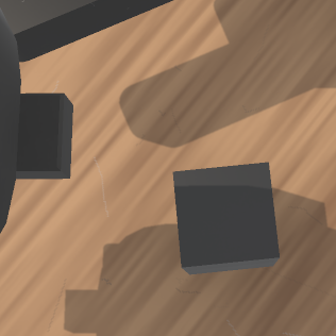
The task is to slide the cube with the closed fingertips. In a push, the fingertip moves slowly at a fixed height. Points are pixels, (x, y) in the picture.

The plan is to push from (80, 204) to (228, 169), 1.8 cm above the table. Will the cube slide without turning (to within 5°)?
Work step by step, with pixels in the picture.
In the picture, it goes mostly right.
The center of mass is at (226, 222).
The push's line passes above the center of mass.
Pushing right, above the center of mass, turns it clockwise.
Answer: No
